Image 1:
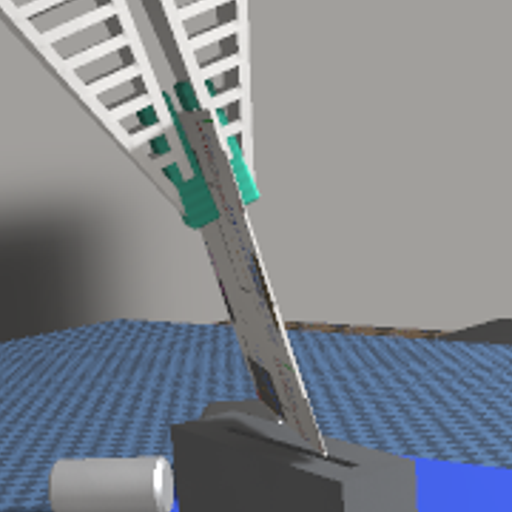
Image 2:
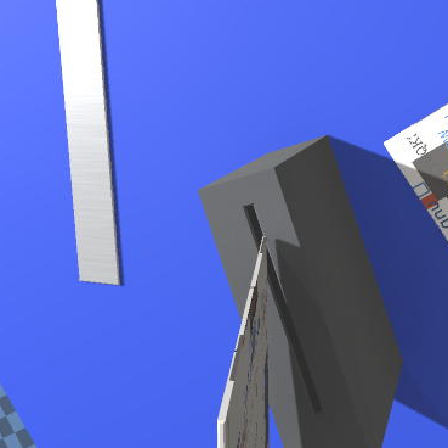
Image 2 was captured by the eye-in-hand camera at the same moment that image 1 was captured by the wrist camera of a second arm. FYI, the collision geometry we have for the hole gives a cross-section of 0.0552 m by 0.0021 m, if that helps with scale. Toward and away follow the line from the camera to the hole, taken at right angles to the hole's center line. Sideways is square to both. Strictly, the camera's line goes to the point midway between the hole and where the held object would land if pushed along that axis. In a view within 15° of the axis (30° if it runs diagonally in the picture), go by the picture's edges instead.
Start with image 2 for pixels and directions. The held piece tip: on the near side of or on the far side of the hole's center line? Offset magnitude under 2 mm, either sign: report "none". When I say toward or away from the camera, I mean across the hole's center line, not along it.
Far side

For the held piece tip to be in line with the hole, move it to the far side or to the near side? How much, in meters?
Near side, 0.008 m

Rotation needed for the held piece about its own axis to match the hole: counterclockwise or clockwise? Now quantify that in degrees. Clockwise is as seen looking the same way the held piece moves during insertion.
Counterclockwise, 18°

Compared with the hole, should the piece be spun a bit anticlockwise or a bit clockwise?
anticlockwise

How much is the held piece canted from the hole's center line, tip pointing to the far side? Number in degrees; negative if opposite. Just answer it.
12

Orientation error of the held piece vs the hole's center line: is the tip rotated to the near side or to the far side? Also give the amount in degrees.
Far side, 12°
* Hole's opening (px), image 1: (285, 445)
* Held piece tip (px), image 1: (290, 425)
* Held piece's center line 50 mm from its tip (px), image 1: (229, 248)
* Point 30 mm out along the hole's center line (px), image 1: (277, 330)
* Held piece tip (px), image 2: (266, 341)
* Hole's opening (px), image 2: (283, 309)
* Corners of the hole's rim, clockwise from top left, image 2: (245, 208), (252, 206), (321, 411), (313, 412)
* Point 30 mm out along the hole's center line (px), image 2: (240, 367)
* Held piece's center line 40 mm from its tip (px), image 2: (254, 428)
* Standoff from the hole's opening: 0.003 m
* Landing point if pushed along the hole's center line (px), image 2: (269, 335)
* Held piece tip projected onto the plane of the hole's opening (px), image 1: (290, 436)
